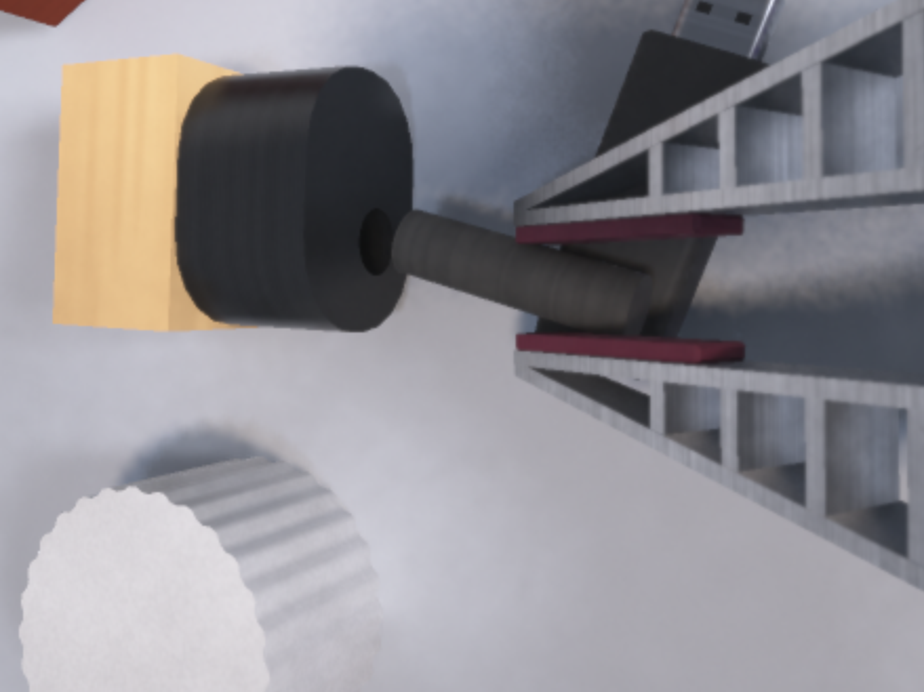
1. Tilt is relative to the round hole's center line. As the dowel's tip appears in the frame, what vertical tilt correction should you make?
Tip tilted down
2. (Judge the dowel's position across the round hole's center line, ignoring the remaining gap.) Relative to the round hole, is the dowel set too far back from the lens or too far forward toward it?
Too far forward toward the lens, 3.8 mm.
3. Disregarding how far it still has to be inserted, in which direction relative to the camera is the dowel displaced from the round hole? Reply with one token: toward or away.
toward
